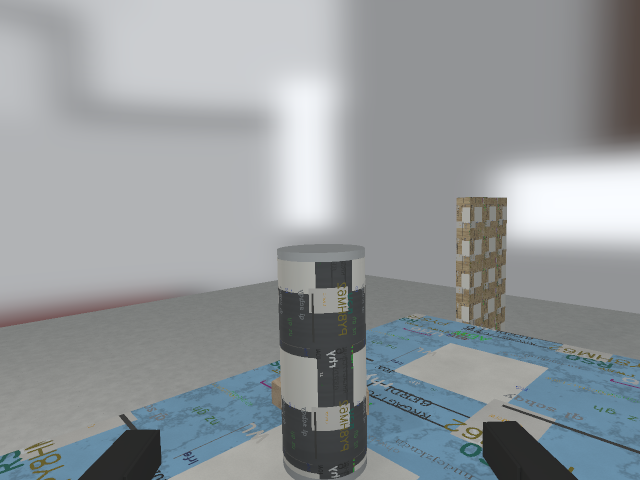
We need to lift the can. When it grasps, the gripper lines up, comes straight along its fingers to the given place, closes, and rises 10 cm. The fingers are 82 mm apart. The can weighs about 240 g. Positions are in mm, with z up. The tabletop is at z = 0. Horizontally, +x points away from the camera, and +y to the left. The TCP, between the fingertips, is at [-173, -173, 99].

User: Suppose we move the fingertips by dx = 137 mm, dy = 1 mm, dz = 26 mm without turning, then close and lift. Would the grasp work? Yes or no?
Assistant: Yes

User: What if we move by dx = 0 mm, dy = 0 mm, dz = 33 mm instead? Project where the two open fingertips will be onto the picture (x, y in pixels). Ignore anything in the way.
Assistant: [153, 317] and [484, 310]

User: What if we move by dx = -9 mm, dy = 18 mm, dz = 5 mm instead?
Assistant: [65, 449] and [421, 441]

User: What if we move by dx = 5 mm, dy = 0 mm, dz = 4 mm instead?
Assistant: [167, 421] and [475, 414]
